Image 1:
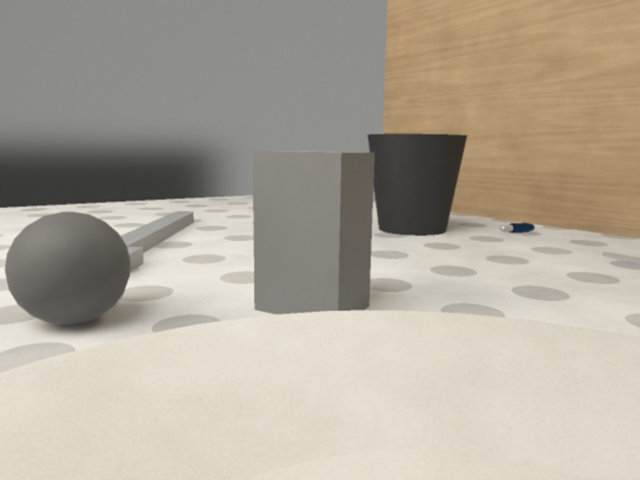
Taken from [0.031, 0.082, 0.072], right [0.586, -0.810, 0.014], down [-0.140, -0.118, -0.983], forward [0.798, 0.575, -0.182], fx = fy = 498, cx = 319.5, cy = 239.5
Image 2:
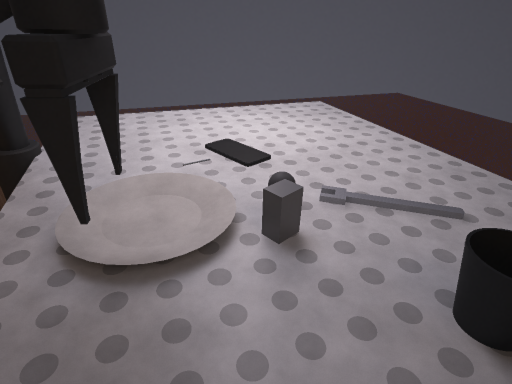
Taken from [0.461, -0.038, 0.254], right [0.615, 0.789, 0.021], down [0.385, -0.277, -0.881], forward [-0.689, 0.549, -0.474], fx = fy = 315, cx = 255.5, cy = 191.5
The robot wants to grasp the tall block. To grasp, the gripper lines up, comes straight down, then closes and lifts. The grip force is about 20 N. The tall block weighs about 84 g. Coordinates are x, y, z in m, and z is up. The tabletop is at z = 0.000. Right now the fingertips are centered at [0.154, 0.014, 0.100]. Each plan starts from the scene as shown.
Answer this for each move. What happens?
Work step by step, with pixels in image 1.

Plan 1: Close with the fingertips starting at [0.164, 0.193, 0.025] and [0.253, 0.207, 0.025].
Open fingertips: [285, 280] and [374, 240]
Their height above the table: 0.025 m
Way in: clear.
The fingers overlap it by 0.045 m from their tips.
Width at the pads: 0.031 m
Once gripped, the pads press on it head-on.
Weight: about 84 g
Center of mass: [313, 232], 0.011 m horizontally from the middle of where it's gripped
The pads can hold that.
Answer: It's held firmly, and lifts cleanly.

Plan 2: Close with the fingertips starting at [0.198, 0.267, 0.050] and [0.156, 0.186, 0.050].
Open fingertips: [214, 191] and [284, 214]
Their height above the table: 0.050 m
Way in: clear.
Between the pads: nothing. They close 0.005 m to the side of it.
Answer: The fingers miss it, and close on air.

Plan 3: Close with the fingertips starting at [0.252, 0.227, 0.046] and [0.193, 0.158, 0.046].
Open fingertips: [342, 197] and [412, 222]
Their height above the table: 0.046 m
Way in: clear.
The fingers overlap it by 0.024 m from their tips.
They meet a corner or a slope.
That's too steep for friction to hold.
Answer: It slips out as the fingers close.

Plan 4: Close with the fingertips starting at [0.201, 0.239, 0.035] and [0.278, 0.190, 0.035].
Open fingertips: [260, 226] and [426, 218]
Their height above the table: 0.035 m
Way in: clear.
The fingers overlap it by 0.035 m from their tips.
They meet a corner or a slope.
That's too steep for friction to hold.
Answer: It slips out as the fingers close.

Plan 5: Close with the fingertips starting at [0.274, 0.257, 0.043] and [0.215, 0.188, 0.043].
Open fingertips: [319, 196] and [369, 217]
Their height above the table: 0.043 m
Way in: clear.
The fingers overlap it by 0.027 m from their tips.
They only catch its edge, so the first finger pushes it aside.
Answer: A finger catches its edge, and pushes it aside.

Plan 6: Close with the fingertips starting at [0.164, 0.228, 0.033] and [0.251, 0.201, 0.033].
Open fingertips: [215, 246] and [382, 227]
Their height above the table: 0.033 m
Way in: clear.
The fingers overlap it by 0.037 m from their tips.
Width at the pads: 0.035 m
Once gripped, the pads press on it about 20° from head-on.
Weight: about 84 g
Center of mass: [313, 232], 0.005 m horizontally from the middle of where it's gripped
The pads can hold that.
Answer: It's held firmly, and lifts cleanly.
